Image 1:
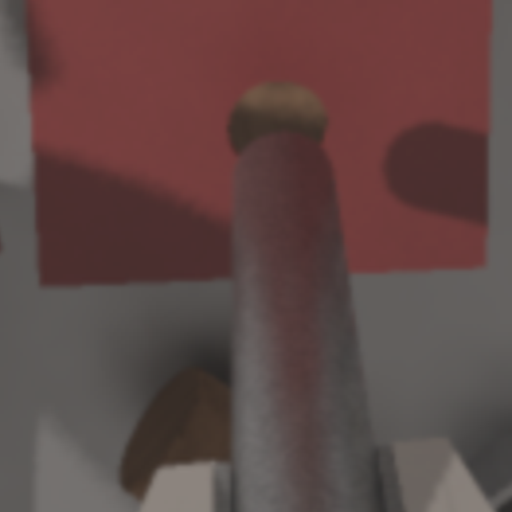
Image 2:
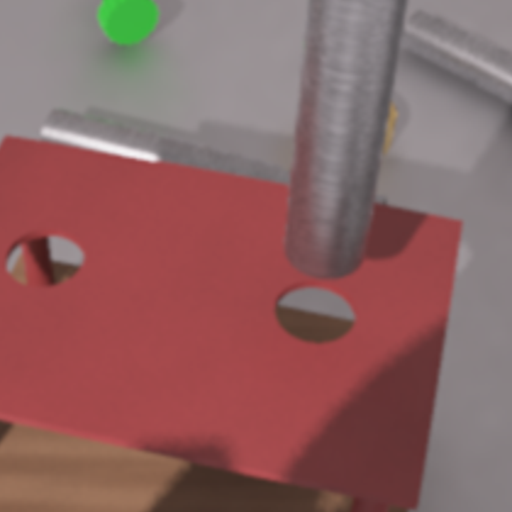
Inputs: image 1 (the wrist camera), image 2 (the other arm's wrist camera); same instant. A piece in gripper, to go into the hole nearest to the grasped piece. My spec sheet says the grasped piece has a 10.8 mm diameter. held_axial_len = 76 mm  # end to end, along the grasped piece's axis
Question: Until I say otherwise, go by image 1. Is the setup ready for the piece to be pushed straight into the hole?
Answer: Yes. It's lined up and straight, so guide it straight in.
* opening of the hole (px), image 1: [278, 128]
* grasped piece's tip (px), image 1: [283, 179]
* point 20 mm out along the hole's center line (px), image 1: [284, 212]
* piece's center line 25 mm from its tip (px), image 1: [292, 305]
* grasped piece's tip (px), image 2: [324, 249]
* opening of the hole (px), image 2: [315, 311]
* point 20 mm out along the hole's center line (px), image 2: [329, 210]
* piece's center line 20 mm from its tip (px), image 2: [339, 134]
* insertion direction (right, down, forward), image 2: [-0.08, 0.57, 0.82]
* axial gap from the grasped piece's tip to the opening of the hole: 12.6 mm
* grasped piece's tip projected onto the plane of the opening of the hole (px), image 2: [315, 310]
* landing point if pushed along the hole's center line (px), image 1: [279, 128]
